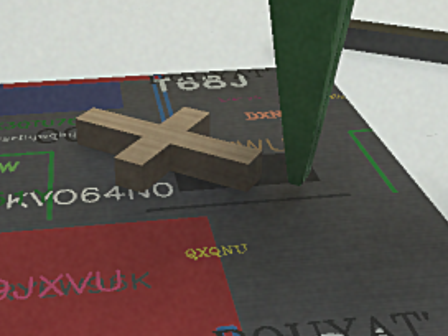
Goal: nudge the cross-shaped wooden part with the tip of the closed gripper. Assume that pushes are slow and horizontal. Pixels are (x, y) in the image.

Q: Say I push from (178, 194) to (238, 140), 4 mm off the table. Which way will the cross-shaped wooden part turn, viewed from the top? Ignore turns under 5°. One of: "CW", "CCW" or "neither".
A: CCW
